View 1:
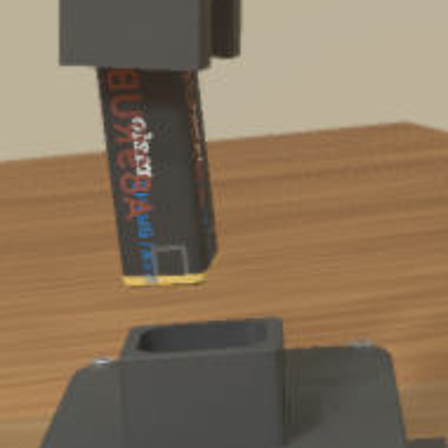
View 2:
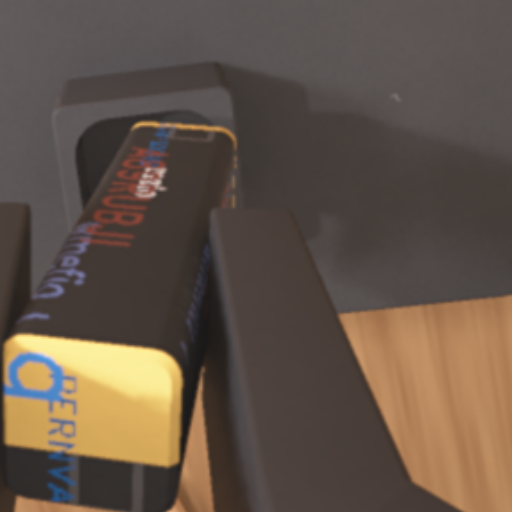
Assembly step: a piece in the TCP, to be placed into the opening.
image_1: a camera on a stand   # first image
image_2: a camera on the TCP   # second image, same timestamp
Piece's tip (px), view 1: (172, 273)
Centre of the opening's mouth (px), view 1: (202, 336)
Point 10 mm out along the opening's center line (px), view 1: (198, 276)
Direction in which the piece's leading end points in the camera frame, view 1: [0.08, 0.94, 0.33]
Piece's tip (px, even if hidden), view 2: (181, 174)
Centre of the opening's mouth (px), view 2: (152, 183)
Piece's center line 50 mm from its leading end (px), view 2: (113, 359)
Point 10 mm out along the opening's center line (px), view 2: (152, 209)
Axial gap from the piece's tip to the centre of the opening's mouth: 10.0 mm
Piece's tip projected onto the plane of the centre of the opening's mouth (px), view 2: (179, 150)
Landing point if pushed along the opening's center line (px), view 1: (177, 332)

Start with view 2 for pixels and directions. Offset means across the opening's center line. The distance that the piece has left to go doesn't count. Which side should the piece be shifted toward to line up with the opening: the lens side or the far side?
the far side

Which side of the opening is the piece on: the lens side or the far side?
the lens side

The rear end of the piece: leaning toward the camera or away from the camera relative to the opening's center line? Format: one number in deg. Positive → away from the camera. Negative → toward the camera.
-1

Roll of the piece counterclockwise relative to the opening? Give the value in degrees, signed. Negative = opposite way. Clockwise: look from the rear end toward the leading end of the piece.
-9

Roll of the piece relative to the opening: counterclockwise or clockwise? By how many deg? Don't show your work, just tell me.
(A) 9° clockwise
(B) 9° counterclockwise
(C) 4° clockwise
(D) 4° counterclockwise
A

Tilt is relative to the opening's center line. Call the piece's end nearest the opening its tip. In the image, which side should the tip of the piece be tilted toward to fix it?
Left

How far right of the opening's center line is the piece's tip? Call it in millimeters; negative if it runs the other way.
+4.1

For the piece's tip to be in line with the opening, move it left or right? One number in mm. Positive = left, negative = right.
+4.1
